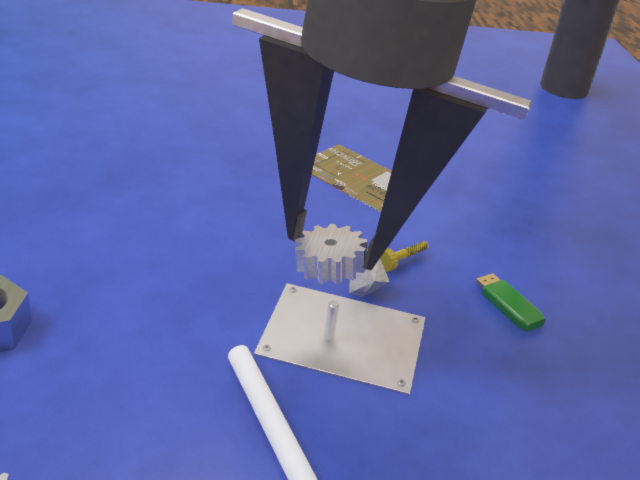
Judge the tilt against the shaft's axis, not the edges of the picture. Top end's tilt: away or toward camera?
away

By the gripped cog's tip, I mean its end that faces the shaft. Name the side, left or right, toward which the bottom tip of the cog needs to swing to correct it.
left

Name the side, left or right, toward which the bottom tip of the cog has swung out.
right

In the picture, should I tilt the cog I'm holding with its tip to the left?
Yes

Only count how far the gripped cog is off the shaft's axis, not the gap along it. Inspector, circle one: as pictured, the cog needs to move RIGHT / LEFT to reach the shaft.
Right

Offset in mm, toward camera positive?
10.6 mm

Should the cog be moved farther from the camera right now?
Yes
